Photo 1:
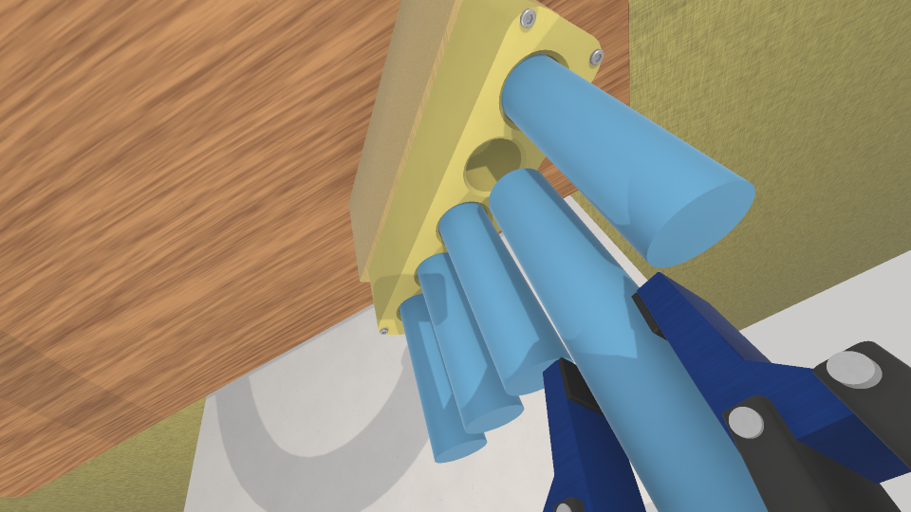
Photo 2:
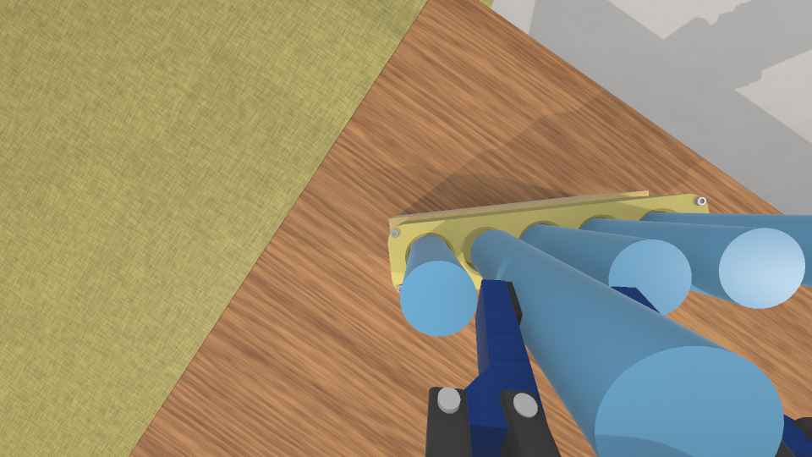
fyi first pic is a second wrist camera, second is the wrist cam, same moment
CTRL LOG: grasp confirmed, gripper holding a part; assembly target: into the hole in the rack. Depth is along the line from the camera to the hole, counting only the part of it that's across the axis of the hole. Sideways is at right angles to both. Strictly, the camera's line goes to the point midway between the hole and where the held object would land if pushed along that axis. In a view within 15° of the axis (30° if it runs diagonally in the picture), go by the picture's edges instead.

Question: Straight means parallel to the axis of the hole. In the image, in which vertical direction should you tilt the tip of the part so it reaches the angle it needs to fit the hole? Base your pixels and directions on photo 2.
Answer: Down
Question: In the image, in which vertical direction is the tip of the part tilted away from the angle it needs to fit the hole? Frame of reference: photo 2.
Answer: Up
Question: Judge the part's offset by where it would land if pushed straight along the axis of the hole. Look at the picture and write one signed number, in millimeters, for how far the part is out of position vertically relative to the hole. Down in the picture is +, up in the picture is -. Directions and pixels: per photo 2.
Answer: -3 mm
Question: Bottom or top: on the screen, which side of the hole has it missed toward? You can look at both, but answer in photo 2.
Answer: top
